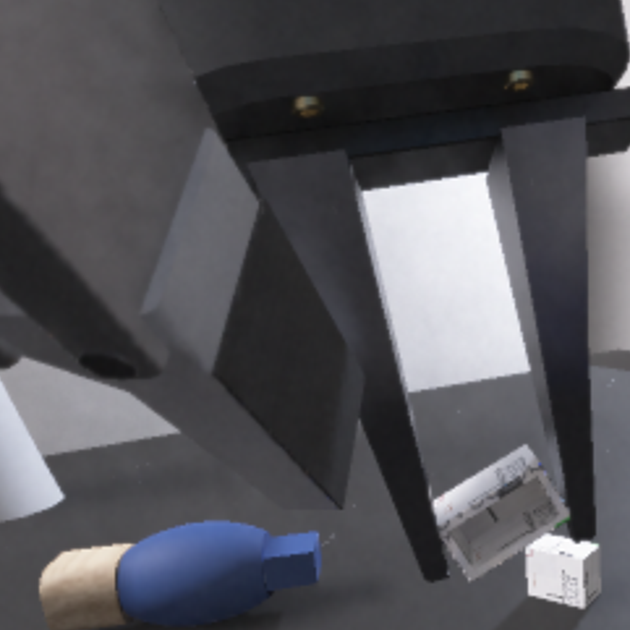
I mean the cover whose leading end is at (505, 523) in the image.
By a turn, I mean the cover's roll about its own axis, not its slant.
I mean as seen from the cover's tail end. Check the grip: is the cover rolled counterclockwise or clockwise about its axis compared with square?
Clockwise

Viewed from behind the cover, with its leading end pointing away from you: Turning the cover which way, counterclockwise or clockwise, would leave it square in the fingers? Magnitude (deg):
19° counterclockwise
